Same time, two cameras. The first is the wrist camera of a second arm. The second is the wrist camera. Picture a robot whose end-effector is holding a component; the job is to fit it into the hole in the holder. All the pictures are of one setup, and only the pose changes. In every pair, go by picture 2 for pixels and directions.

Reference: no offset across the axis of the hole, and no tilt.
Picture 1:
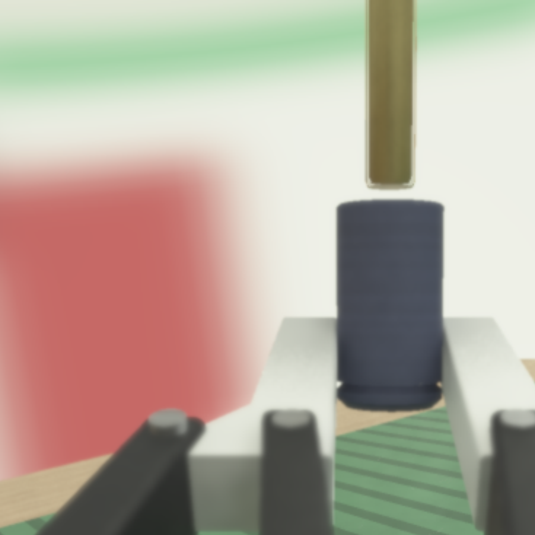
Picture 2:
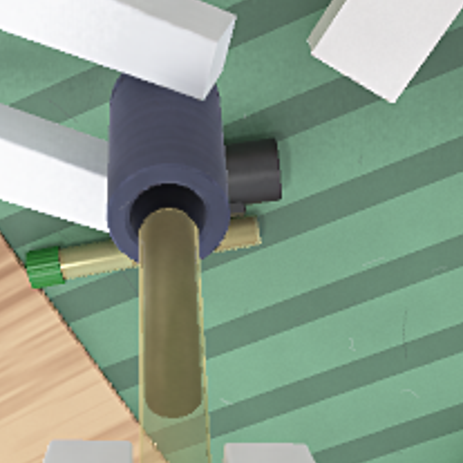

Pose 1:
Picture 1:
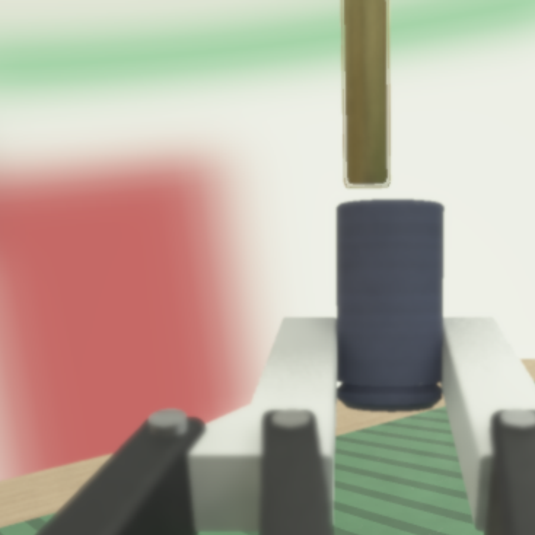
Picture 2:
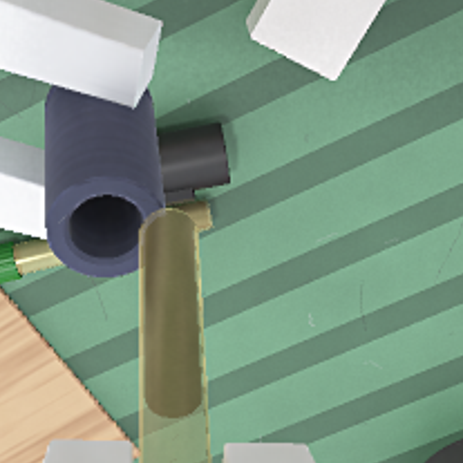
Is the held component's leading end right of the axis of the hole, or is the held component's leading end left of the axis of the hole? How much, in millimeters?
Right, 8.9 mm
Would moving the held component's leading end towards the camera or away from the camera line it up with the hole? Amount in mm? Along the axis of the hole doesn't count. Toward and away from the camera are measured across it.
Away, 1.6 mm
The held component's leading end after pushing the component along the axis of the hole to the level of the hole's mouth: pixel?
[166, 215]

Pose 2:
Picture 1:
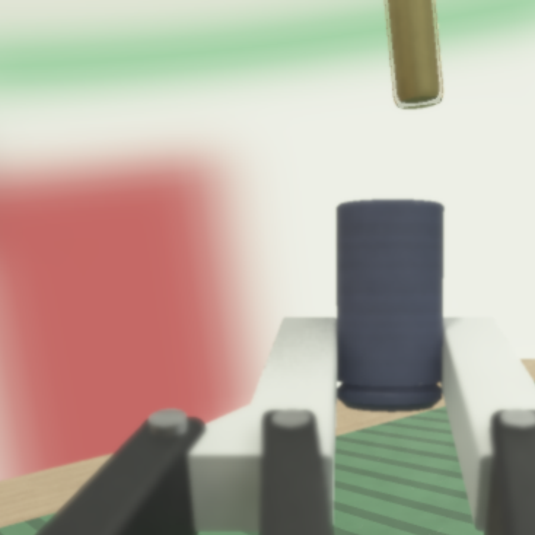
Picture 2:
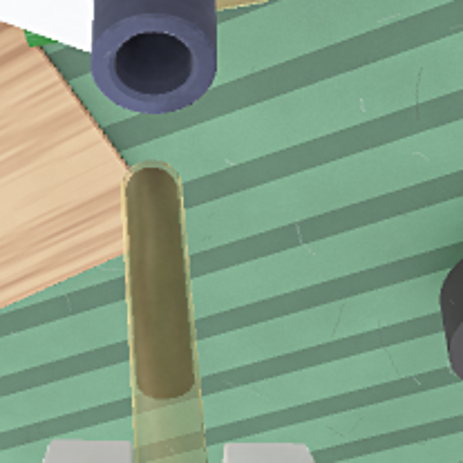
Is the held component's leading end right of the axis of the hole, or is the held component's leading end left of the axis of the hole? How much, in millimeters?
Left, 0.1 mm
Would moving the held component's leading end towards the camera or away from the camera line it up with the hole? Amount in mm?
Towards, 4.8 mm
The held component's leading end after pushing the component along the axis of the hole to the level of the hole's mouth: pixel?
[152, 94]

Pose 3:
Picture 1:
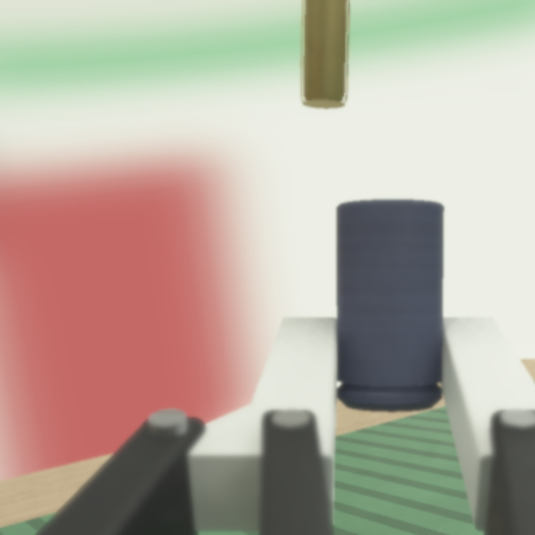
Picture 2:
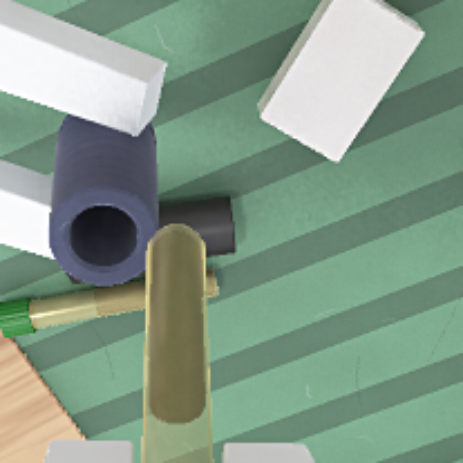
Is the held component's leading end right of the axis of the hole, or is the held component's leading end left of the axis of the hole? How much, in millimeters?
Right, 11.0 mm
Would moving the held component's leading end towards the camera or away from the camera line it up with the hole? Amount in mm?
Away, 9.3 mm
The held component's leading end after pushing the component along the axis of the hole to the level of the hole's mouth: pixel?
[173, 185]

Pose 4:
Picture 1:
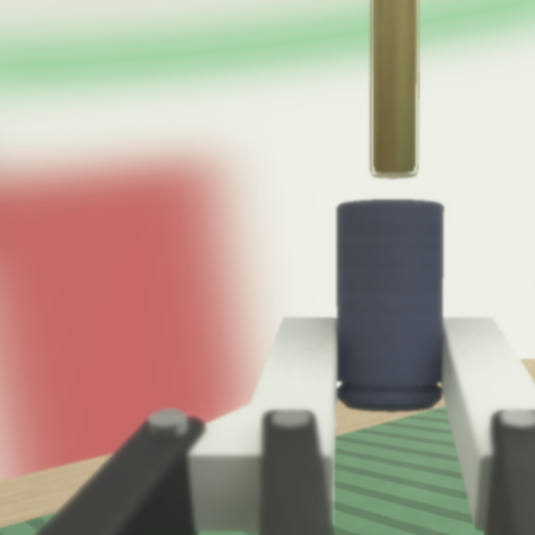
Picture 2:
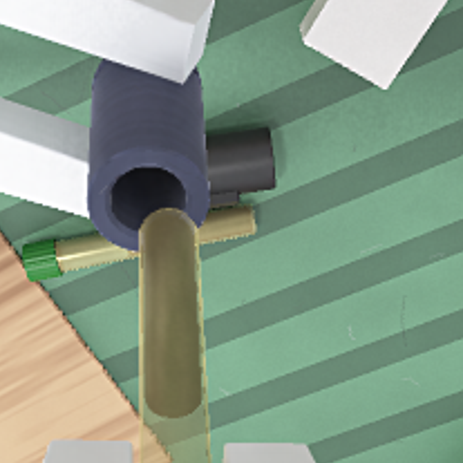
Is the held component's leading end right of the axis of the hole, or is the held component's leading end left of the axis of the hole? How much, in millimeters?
Right, 2.9 mm
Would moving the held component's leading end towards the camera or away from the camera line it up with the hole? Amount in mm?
Towards, 1.4 mm
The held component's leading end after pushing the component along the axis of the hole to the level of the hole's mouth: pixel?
[168, 210]

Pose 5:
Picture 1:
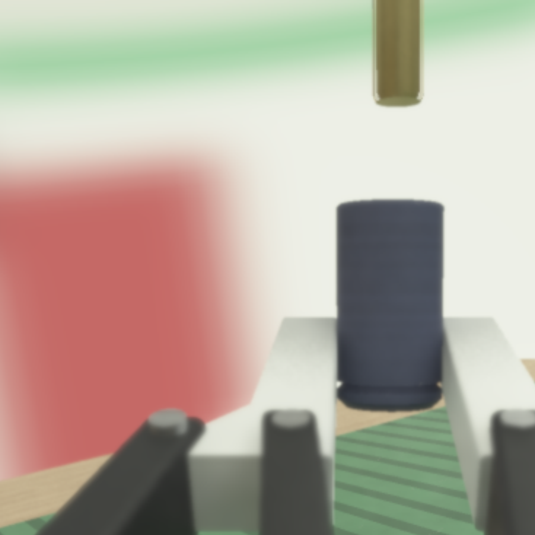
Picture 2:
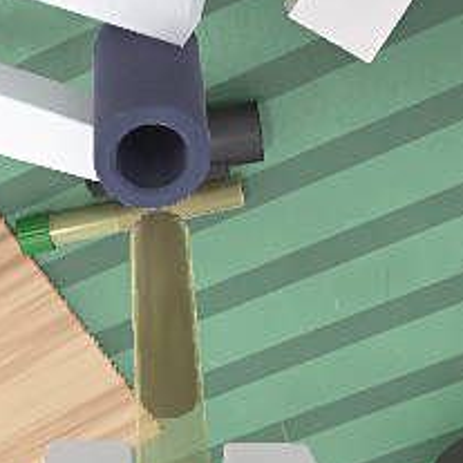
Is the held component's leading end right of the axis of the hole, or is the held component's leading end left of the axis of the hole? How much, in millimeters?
Right, 0.6 mm
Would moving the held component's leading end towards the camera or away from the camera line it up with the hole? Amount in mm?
Towards, 1.5 mm
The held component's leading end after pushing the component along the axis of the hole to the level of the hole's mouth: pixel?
[156, 168]
